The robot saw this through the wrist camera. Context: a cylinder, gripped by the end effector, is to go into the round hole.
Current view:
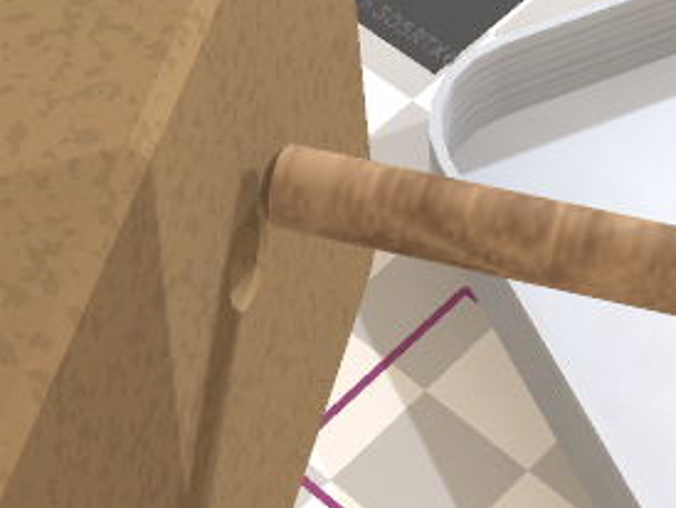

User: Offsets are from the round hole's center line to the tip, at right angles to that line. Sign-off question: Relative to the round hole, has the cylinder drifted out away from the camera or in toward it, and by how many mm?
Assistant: In toward the camera, 3.4 mm
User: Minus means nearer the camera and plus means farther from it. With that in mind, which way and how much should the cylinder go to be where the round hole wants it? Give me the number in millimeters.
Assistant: +3.4 mm
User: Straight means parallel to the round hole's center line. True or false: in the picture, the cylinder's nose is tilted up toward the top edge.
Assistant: True
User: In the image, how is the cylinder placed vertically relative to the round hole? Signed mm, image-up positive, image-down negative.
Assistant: +6.6 mm
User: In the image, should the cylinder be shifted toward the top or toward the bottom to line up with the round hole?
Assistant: Toward the bottom
